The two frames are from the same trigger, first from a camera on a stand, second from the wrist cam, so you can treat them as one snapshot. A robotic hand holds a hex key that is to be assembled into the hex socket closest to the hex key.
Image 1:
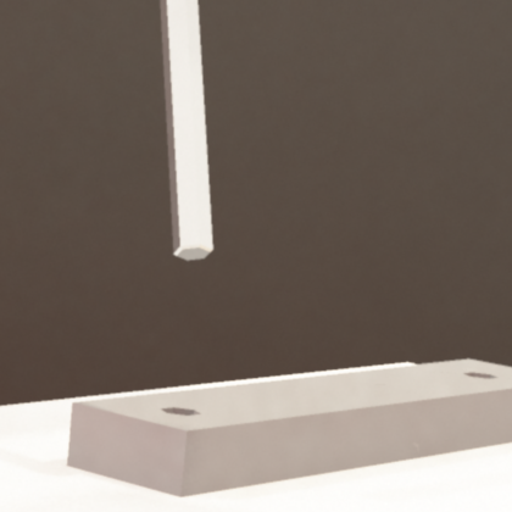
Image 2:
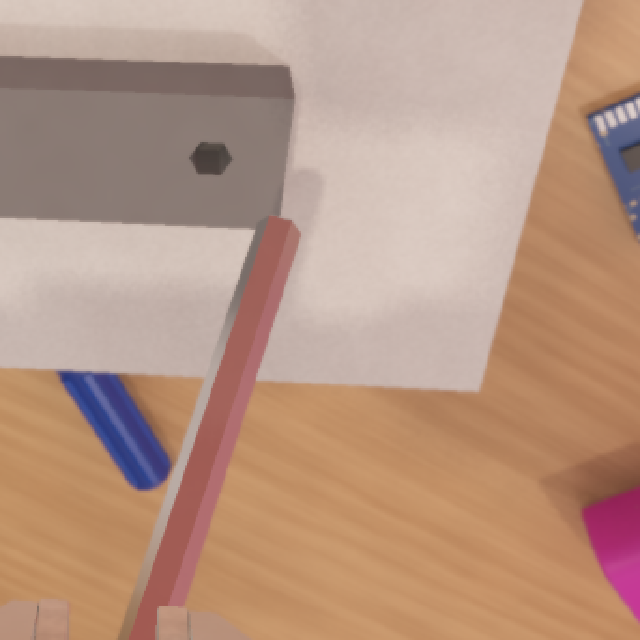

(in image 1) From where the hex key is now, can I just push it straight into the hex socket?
Not yet. Tilt the hex key's back end 8 deg right and 29 deg towards the camera, pivoting on its tip. Move the hex key 7 mm away from the camera. Then push it straight in.
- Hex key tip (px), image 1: (193, 253)
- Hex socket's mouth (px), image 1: (180, 411)
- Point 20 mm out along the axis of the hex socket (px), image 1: (196, 236)
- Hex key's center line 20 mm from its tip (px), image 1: (183, 89)
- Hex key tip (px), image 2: (280, 225)
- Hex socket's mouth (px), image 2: (210, 158)
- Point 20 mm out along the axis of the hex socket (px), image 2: (216, 268)
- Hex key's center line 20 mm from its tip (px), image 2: (219, 412)
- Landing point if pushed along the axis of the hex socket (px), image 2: (267, 125)
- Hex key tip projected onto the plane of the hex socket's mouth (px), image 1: (178, 422)
